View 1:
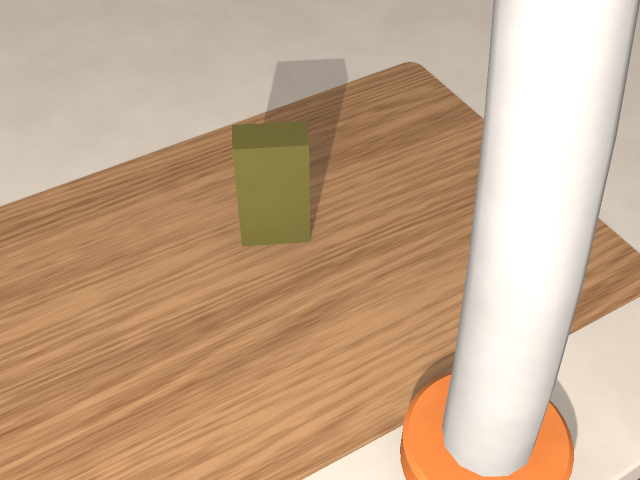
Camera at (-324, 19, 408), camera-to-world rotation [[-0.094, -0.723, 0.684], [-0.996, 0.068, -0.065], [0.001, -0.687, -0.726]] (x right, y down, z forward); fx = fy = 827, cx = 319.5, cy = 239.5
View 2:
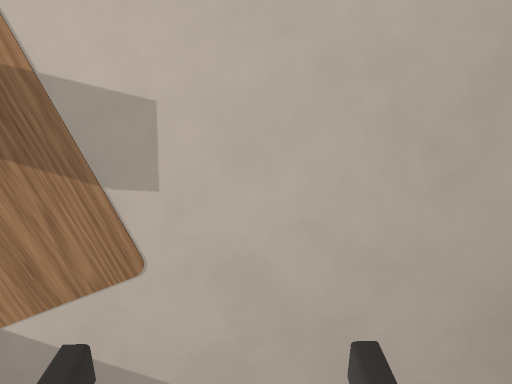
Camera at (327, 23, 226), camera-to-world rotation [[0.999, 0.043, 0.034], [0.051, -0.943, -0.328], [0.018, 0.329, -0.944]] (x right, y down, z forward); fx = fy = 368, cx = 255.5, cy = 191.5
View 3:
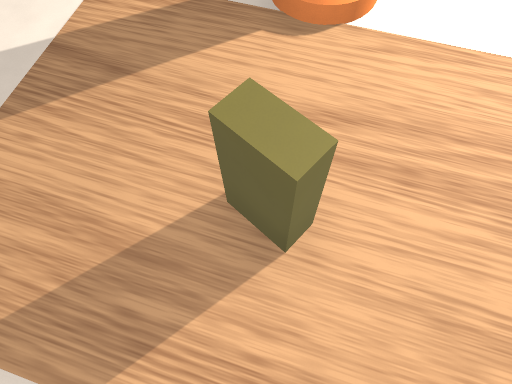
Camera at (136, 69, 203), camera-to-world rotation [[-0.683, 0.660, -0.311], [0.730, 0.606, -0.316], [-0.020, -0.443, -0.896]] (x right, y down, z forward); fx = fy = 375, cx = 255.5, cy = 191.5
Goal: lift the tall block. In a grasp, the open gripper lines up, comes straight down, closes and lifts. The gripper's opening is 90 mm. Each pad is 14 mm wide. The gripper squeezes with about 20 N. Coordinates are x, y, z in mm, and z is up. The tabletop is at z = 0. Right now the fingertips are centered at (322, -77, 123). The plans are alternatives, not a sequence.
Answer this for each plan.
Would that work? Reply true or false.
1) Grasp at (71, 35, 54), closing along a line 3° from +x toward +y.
true
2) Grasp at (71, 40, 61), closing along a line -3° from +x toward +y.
true
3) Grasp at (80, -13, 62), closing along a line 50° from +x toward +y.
false
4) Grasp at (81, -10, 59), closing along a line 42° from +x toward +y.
false
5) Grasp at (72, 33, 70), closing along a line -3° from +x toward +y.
true
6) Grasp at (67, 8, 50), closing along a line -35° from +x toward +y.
true
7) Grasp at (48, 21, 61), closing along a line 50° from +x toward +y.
false
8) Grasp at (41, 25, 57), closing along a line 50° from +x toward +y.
false
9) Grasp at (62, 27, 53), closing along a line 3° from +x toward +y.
true
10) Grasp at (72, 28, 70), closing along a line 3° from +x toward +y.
true
